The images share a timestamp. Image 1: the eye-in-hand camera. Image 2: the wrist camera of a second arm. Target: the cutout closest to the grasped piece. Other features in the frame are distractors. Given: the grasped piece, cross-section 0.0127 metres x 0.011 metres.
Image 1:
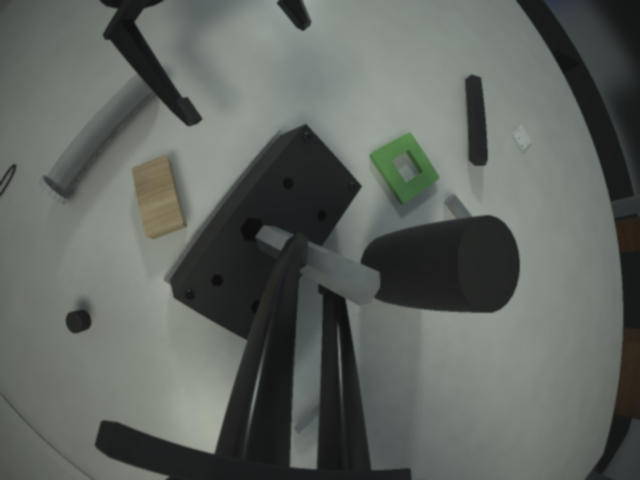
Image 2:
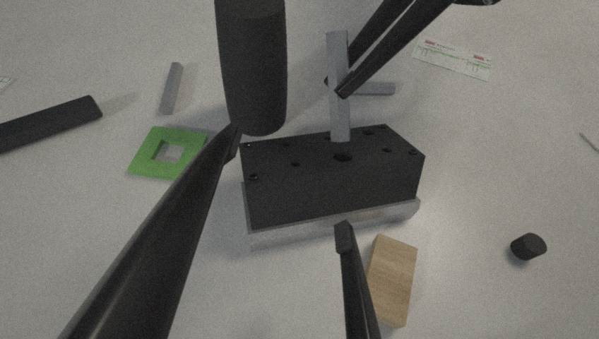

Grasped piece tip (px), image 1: (266, 237)
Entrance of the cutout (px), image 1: (253, 230)
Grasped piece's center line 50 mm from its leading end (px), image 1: (347, 277)
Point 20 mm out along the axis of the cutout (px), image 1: (268, 234)
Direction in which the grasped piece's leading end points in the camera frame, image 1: [-0.67, -0.28, 0.69]
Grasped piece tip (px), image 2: (340, 139)
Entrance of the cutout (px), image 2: (342, 156)
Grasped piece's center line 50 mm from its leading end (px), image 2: (337, 51)
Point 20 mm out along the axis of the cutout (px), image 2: (344, 126)
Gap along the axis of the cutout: 9.5 mm
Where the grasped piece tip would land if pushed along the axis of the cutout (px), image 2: (340, 153)
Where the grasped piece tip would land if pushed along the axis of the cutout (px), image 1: (259, 235)

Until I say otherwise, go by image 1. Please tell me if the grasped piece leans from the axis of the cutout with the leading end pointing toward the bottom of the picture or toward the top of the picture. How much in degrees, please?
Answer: Up, 5°

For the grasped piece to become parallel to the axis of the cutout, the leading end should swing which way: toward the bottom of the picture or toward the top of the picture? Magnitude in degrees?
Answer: Down, 5°

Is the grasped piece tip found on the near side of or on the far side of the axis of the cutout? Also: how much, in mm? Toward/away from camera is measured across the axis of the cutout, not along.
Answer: Far side, 4.3 mm

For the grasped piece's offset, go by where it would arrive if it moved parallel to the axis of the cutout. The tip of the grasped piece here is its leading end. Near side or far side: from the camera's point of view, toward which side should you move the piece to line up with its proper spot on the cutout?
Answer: Near side

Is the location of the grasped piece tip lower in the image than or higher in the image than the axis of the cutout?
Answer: Lower

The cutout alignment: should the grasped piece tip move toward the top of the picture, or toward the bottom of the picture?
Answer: Up

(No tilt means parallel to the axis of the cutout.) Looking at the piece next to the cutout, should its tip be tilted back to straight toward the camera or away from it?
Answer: Its tip should be tilted back away from the camera.

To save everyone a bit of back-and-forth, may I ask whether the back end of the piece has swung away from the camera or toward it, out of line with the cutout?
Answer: Away
